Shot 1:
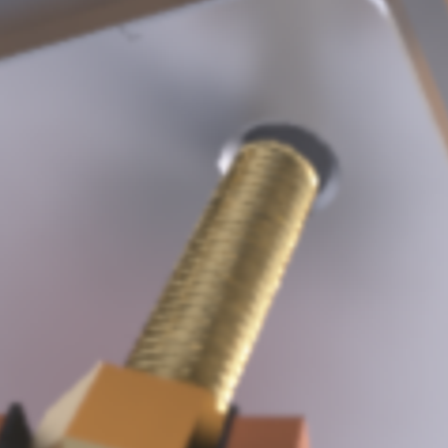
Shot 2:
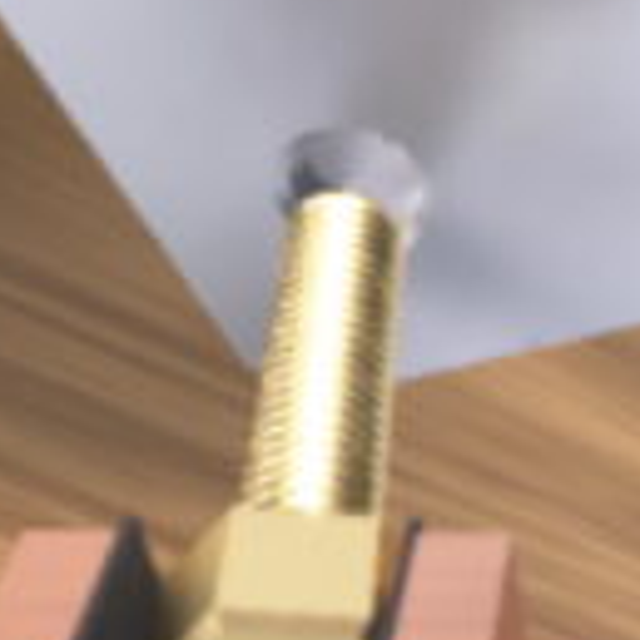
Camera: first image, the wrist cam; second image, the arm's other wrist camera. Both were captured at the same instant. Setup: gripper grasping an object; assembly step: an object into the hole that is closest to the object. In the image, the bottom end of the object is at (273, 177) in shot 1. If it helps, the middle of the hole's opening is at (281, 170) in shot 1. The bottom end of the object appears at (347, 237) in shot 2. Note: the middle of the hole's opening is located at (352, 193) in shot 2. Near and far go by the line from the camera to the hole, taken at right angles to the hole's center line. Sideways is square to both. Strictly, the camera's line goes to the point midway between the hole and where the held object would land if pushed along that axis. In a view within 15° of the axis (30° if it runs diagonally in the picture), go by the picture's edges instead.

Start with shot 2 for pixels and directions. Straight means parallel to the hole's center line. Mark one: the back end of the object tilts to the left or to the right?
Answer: right
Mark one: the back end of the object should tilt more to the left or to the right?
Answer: left
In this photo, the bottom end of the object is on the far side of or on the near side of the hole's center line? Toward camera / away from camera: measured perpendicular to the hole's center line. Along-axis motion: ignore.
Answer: far side
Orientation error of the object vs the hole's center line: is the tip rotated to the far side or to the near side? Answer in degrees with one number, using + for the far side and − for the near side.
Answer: 3
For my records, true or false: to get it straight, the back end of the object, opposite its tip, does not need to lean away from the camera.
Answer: False
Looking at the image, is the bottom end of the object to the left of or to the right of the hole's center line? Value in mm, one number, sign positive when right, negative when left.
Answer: 1
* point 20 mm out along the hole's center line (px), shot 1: (242, 317)
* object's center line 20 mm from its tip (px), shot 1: (202, 329)
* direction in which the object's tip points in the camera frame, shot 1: [0.11, -0.64, 0.76]
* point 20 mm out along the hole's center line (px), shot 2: (285, 395)
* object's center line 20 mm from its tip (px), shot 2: (319, 445)
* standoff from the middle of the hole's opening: 3 mm
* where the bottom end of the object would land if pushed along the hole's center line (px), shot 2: (356, 210)
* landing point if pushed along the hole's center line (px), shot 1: (279, 157)
